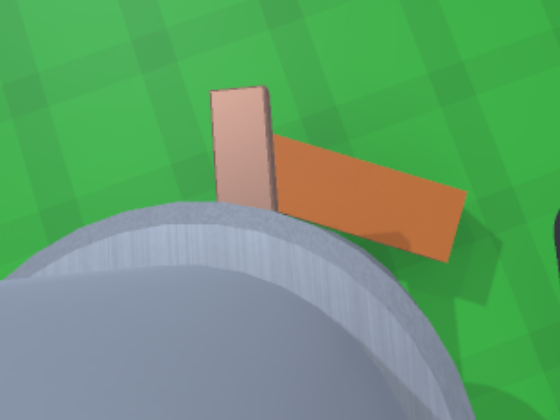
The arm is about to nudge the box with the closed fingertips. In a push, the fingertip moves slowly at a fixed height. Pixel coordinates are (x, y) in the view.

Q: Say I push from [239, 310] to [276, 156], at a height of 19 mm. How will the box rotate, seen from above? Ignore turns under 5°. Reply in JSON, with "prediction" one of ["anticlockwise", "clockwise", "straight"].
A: {"prediction": "clockwise"}
